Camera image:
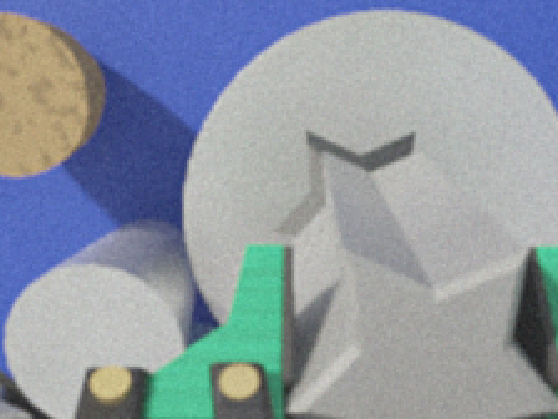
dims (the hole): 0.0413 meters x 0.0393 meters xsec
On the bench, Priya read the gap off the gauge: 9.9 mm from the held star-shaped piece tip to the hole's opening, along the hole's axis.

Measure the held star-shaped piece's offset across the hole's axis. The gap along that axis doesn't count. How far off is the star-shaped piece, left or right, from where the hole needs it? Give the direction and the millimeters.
1.5 mm right
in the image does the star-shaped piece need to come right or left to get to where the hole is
left
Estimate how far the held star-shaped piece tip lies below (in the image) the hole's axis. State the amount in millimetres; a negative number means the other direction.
0.6
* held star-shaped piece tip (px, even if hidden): (368, 216)
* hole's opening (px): (359, 206)
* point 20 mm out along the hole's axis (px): (365, 223)
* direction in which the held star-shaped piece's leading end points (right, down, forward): [-0.04, -0.32, 0.95]
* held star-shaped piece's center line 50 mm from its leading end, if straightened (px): (392, 276)
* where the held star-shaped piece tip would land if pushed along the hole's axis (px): (365, 208)
